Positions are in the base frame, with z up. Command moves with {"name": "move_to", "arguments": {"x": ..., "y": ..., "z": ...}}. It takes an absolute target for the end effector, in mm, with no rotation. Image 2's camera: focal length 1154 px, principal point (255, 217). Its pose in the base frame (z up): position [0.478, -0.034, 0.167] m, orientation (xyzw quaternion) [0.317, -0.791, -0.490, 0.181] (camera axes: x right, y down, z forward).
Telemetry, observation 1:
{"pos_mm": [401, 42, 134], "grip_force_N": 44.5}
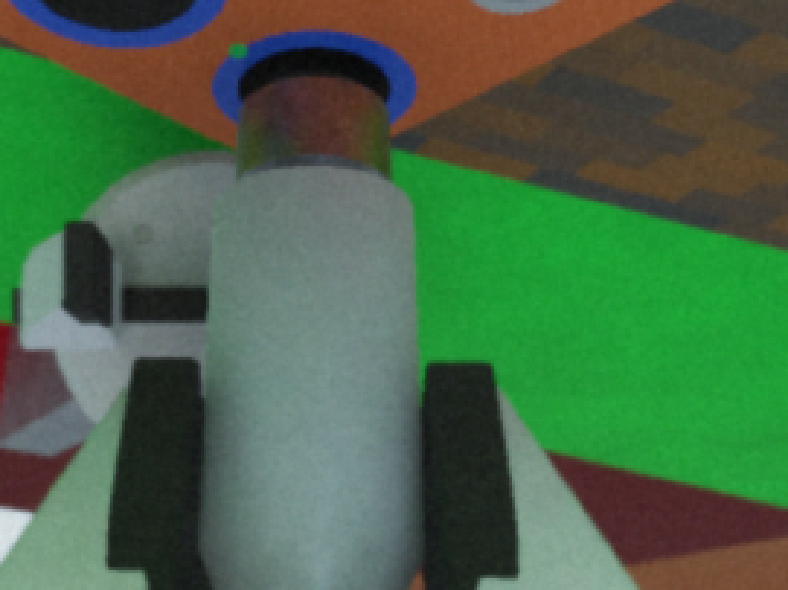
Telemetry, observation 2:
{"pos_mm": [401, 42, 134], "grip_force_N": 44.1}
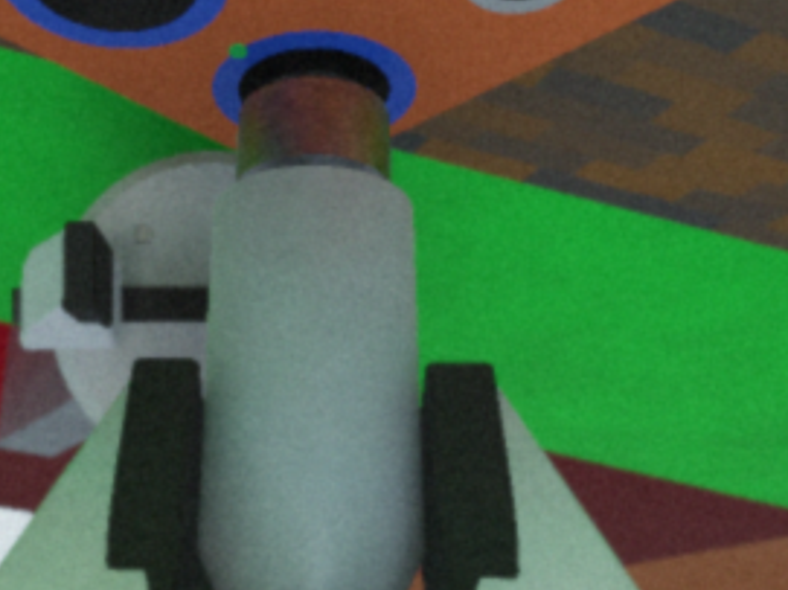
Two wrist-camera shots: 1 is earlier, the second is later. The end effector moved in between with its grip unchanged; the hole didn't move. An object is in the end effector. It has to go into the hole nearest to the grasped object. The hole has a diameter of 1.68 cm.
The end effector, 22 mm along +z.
{"name": "move_to", "arguments": {"x": 401, "y": 42, "z": 156}}
